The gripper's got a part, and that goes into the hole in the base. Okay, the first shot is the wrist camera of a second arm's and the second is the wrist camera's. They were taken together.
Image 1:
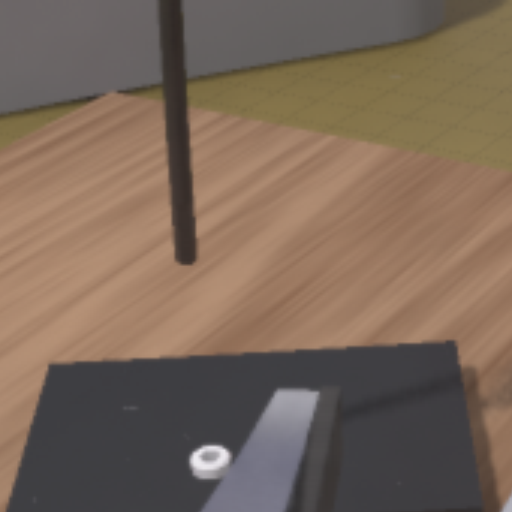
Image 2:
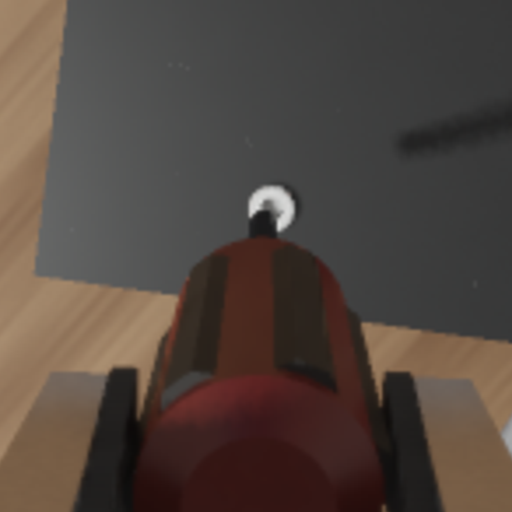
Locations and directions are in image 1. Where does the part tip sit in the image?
(186, 260)

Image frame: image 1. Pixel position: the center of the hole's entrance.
(210, 455)

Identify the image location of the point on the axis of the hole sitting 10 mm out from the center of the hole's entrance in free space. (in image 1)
(202, 403)

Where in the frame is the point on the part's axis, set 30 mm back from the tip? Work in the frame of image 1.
(173, 69)

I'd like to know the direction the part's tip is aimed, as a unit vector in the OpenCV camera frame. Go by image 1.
[-0.02, 0.87, 0.49]

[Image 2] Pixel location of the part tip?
(263, 221)

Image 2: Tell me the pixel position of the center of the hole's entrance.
(271, 209)

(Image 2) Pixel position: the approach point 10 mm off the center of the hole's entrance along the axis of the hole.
(268, 218)

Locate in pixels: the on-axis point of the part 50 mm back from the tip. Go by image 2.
(261, 302)

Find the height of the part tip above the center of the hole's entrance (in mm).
33.5 mm

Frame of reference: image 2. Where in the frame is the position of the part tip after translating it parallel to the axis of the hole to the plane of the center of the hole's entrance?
(273, 191)

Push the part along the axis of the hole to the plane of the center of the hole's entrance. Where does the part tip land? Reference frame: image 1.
(211, 446)

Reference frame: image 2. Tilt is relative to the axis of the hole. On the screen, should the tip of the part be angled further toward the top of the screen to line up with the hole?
No

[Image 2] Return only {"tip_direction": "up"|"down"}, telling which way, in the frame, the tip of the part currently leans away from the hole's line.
{"tip_direction": "up"}

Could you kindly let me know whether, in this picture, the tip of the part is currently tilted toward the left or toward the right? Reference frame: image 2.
The tip is tilted toward the left.

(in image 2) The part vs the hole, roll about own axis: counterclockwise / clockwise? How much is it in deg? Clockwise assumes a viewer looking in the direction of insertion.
Hard to tell from this view: probably between 19 deg clockwise and 15 deg counterclockwise. A closer look or another angle would help.

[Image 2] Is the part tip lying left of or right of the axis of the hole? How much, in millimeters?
Right, 0.4 mm

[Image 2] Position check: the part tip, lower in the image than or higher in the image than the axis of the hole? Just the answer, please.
Higher

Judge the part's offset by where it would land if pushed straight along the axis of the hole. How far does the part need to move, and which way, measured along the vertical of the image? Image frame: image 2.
2.5 mm toward the bottom

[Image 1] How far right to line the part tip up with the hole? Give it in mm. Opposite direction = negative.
-0.4
